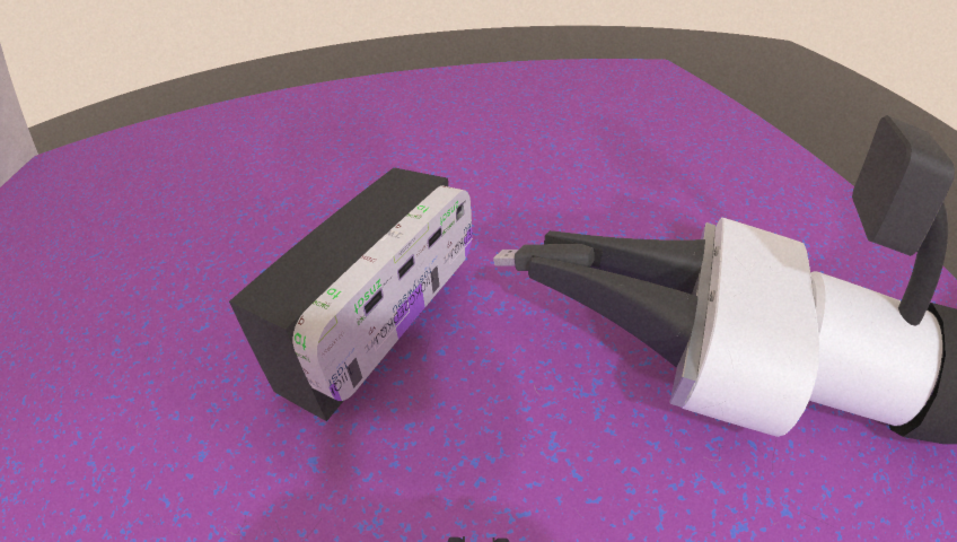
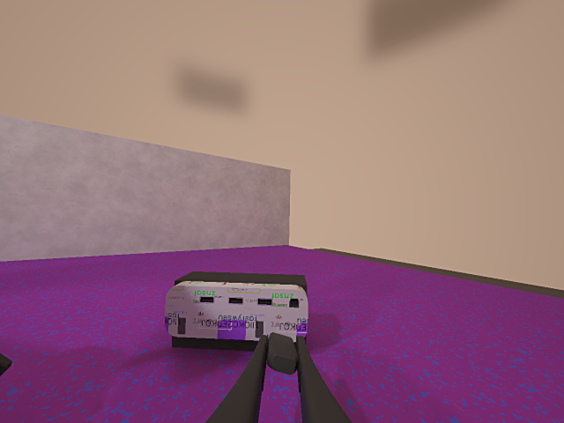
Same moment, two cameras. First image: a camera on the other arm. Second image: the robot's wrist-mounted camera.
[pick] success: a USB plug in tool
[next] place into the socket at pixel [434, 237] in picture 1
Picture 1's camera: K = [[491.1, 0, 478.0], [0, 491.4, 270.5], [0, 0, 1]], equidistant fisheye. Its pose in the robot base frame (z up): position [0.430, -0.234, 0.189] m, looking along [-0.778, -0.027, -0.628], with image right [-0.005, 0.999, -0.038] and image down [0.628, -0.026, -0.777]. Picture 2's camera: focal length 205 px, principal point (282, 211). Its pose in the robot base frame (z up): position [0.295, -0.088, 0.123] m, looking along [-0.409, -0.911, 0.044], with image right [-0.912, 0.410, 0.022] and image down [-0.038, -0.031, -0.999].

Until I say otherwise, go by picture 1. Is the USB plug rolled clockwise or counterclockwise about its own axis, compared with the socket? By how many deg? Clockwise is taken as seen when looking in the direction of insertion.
14° clockwise
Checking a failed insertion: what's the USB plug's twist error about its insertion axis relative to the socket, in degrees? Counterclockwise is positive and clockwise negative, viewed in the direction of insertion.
-14°
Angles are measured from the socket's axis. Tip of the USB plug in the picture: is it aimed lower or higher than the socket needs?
lower
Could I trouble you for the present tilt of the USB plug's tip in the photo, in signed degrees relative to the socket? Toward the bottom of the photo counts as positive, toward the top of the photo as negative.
+14°
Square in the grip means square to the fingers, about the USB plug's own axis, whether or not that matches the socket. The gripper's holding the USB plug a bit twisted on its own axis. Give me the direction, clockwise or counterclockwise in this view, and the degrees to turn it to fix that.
Counterclockwise, 14°
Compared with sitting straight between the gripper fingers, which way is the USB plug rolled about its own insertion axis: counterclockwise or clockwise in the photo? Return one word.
clockwise
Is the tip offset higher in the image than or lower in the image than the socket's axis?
lower
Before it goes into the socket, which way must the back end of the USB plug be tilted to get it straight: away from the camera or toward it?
The back end must be tilted 5° away from the camera.
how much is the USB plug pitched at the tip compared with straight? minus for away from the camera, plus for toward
-5°
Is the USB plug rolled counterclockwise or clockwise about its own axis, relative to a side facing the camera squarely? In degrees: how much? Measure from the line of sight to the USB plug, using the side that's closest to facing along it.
21° counterclockwise
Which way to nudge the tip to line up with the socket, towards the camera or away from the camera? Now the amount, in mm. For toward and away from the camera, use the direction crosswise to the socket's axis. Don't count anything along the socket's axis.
20.3 mm towards
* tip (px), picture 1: (498, 257)
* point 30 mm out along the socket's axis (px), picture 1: (489, 252)
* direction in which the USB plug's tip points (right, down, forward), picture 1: [-0.89, -0.01, 0.45]
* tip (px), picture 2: (279, 336)
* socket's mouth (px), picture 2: (264, 301)
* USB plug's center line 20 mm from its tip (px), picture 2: (280, 346)
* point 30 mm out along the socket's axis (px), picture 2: (259, 317)
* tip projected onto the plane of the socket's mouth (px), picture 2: (281, 319)
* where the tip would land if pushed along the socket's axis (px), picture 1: (451, 244)
